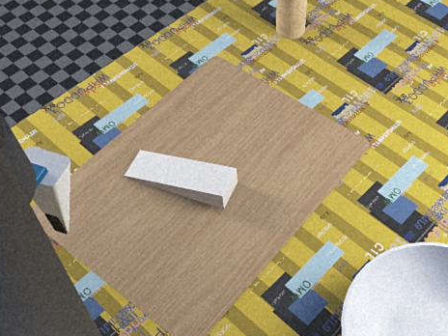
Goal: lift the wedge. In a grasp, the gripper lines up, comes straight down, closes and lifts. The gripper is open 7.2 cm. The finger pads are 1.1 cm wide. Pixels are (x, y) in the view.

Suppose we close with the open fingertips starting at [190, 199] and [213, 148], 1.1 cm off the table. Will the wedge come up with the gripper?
Yes
